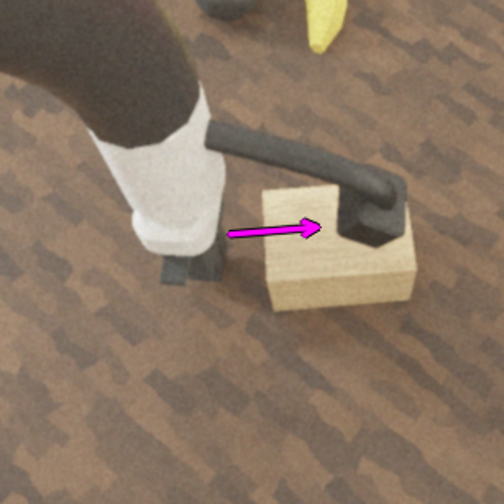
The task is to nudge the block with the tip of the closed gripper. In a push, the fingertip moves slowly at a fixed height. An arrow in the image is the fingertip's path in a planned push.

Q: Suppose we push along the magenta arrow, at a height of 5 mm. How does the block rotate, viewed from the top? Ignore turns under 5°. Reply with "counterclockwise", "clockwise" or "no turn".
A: clockwise
